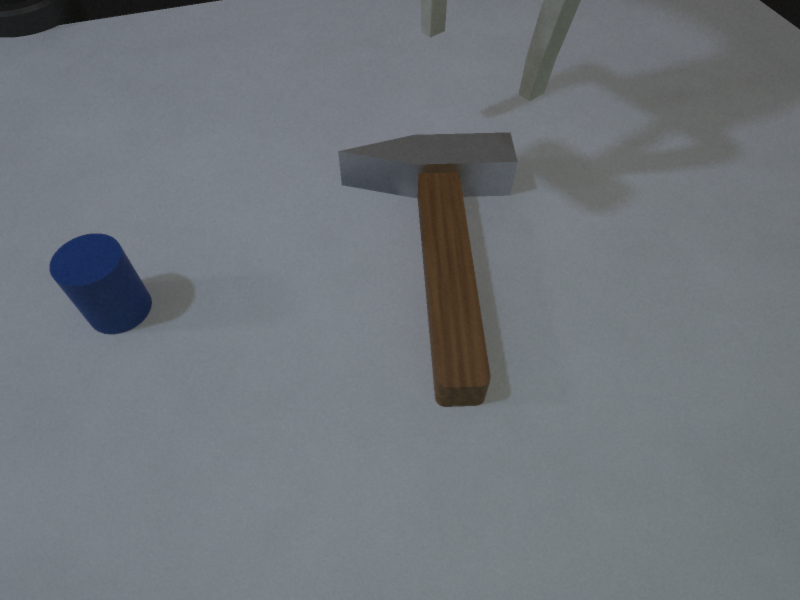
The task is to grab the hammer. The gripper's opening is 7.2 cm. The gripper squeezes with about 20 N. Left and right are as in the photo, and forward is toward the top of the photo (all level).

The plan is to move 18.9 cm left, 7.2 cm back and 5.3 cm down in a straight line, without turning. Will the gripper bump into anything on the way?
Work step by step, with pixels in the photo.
Path of the gripper's tip: [479, 60] to [149, 216]
Height above the table: 7.2 cm to 1.9 cm
Nothing is in the way.
Answer: No
